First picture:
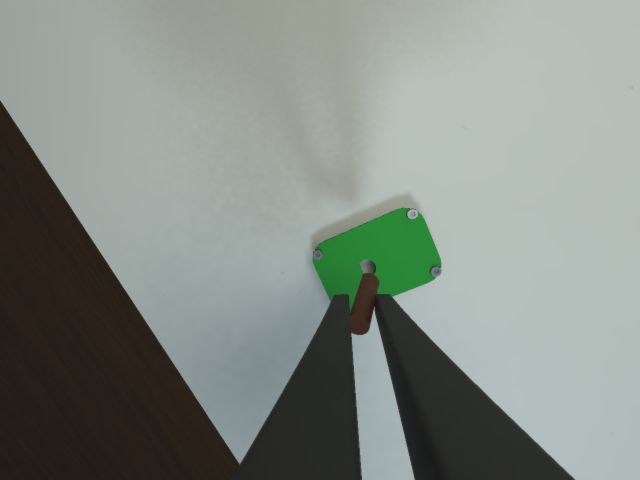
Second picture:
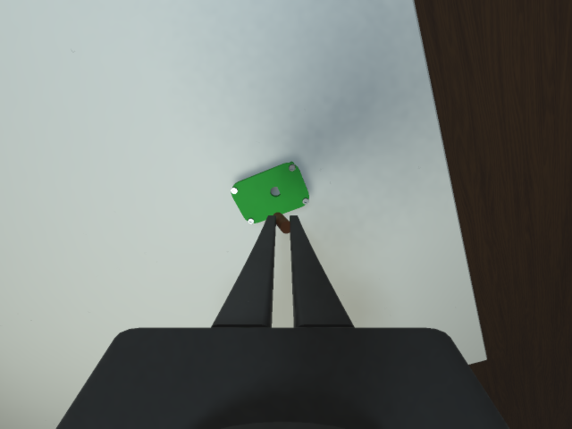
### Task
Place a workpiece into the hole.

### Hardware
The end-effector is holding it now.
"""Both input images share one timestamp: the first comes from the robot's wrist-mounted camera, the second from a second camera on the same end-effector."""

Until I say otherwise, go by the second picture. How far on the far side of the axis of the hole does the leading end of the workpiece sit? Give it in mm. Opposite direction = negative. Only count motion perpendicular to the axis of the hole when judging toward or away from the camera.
5

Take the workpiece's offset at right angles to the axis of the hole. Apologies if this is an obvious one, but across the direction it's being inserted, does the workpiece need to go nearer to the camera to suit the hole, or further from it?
nearer

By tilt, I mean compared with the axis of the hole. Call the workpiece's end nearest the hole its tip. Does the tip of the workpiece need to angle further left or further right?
Further right

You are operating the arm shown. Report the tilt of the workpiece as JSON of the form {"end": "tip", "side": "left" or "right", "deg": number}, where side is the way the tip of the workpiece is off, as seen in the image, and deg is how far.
{"end": "tip", "side": "left", "deg": 13}

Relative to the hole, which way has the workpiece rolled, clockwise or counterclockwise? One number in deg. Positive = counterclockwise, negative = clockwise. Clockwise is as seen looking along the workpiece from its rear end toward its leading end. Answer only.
-22

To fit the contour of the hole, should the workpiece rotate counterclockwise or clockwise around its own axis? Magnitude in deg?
22 deg counterclockwise

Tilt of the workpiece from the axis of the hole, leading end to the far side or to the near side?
far side

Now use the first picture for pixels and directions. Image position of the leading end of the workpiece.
(368, 281)

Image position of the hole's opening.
(367, 268)

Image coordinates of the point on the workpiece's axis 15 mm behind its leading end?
(363, 301)

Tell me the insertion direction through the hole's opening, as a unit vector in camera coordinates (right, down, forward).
[0.09, -0.17, 0.98]

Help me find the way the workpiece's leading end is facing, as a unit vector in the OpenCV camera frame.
[0.31, -0.42, 0.85]

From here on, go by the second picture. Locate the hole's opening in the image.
(275, 191)

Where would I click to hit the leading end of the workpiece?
(277, 217)

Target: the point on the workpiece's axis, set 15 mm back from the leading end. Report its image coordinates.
(282, 222)

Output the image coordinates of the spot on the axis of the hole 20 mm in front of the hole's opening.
(275, 201)

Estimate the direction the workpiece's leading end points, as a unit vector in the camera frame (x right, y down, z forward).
[-0.24, -0.22, 0.94]

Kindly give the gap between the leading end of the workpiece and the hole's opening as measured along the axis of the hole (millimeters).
41

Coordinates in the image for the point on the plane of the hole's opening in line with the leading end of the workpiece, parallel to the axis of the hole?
(278, 196)

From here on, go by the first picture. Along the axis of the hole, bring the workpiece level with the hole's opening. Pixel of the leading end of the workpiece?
(362, 260)

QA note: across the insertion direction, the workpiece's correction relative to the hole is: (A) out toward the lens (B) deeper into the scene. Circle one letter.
B

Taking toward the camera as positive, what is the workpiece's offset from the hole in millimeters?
6 mm
